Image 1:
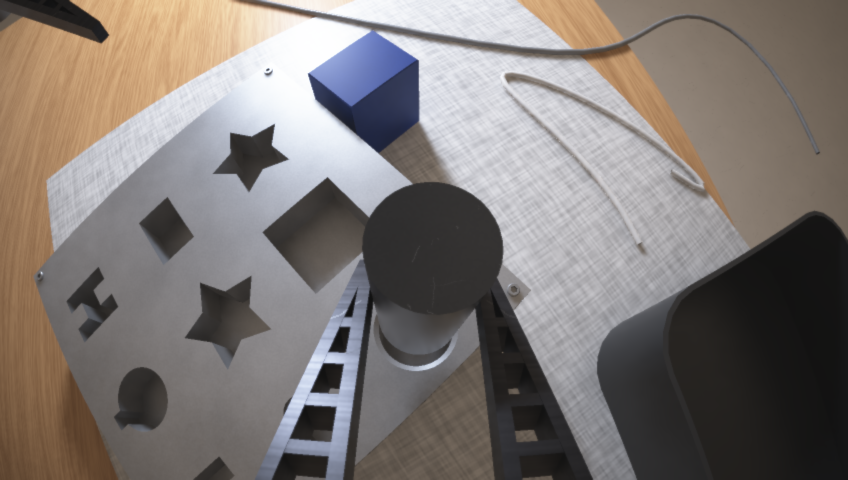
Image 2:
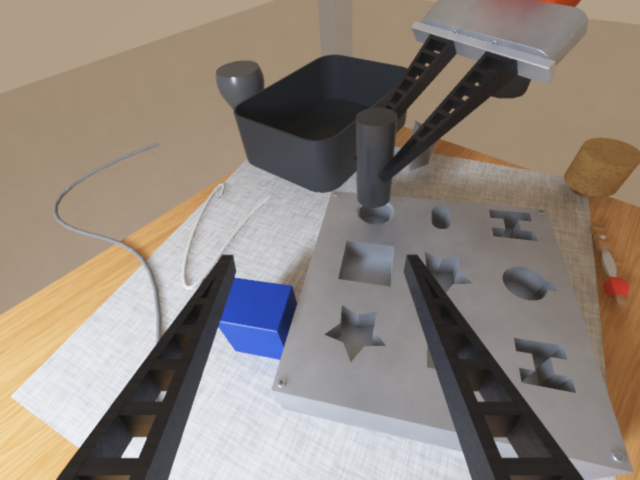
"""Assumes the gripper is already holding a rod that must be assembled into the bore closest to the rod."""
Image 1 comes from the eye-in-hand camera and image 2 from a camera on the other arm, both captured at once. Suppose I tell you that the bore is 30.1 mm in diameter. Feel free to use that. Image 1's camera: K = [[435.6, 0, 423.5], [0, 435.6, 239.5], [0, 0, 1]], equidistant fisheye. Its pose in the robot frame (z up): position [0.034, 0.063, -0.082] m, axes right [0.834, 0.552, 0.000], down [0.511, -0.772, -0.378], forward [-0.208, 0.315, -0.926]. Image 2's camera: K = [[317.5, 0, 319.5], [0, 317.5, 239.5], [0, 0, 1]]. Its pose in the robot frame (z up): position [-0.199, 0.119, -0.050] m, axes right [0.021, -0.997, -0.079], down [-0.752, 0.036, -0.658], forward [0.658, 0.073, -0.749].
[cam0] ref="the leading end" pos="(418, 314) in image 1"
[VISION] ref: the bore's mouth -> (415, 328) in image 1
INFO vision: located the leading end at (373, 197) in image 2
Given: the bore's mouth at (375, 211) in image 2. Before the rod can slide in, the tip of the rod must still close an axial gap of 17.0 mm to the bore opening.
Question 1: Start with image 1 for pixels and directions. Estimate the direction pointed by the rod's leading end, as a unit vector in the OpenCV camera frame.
[-0.05, 0.36, 0.93]
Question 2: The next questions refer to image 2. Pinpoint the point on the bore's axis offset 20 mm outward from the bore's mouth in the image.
(376, 194)
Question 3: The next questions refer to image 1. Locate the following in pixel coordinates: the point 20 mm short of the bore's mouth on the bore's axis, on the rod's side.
(414, 318)
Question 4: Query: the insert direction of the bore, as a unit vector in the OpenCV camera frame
[0.00, 0.38, 0.93]
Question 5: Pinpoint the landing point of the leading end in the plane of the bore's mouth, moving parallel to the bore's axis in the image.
(419, 323)
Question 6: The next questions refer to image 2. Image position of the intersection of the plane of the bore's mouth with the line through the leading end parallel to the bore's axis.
(372, 211)
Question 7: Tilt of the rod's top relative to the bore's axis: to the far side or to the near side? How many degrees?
2.9° to the far side
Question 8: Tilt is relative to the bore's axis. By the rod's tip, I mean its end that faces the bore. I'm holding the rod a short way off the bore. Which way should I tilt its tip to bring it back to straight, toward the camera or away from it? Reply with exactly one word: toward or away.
away
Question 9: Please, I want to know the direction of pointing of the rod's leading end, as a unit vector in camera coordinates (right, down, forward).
[0.09, 0.70, 0.71]
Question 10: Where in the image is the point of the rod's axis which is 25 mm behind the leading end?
(374, 172)
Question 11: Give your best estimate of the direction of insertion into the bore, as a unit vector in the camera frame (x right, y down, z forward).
[0.08, 0.66, 0.75]
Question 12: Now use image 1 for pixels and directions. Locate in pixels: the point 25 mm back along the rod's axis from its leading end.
(422, 298)
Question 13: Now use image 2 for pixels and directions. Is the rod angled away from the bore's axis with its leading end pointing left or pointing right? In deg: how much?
1.3° right
